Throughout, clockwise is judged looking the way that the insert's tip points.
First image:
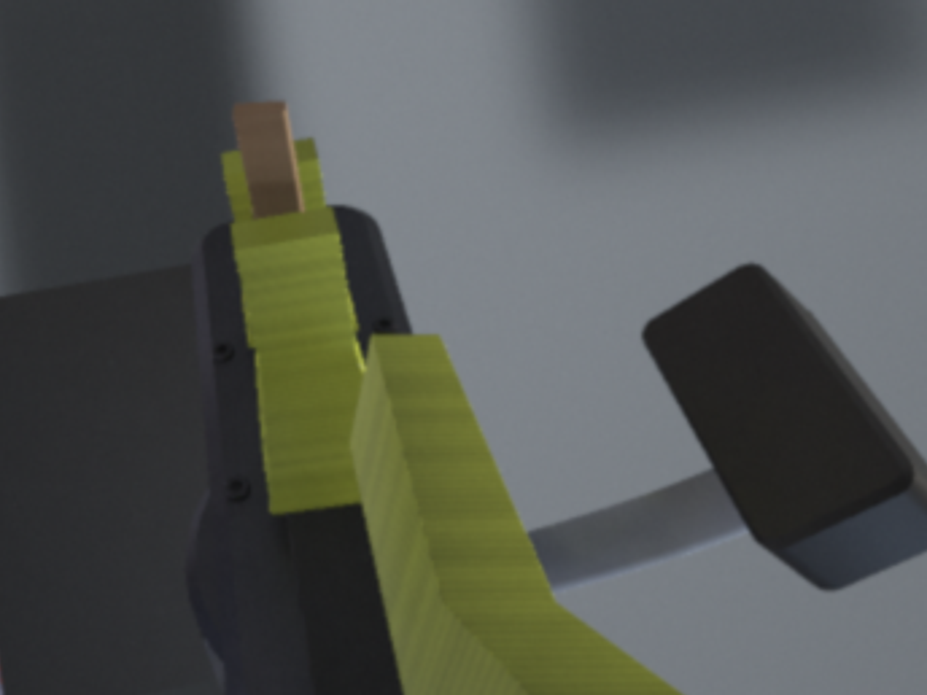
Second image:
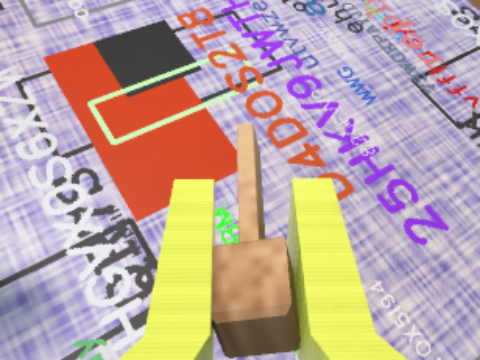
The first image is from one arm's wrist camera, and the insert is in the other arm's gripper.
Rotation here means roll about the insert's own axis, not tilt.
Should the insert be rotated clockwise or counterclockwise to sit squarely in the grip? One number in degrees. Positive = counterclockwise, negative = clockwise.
-11
